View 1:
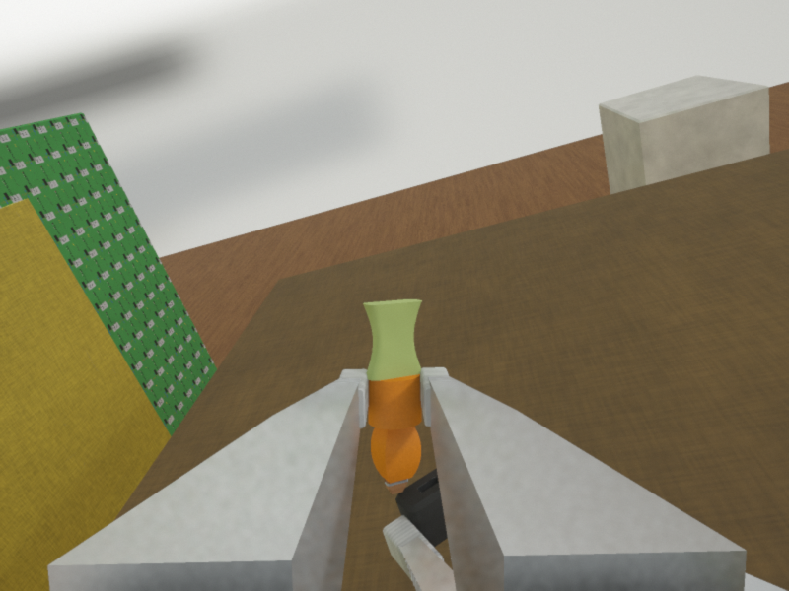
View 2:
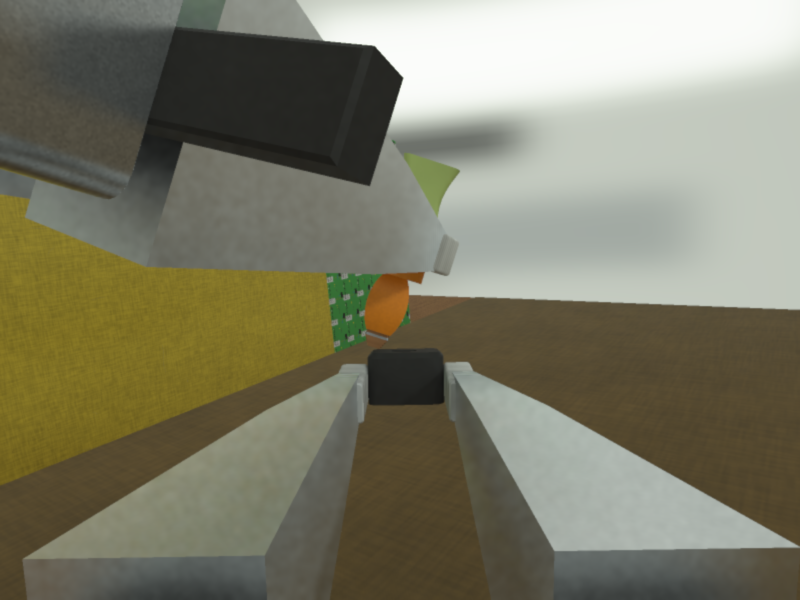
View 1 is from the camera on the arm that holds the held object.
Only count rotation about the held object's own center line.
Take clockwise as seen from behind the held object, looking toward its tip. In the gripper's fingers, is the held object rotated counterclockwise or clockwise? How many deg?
Counterclockwise, 27 degrees
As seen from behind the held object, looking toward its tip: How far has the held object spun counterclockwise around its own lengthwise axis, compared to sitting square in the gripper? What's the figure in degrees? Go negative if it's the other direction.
27
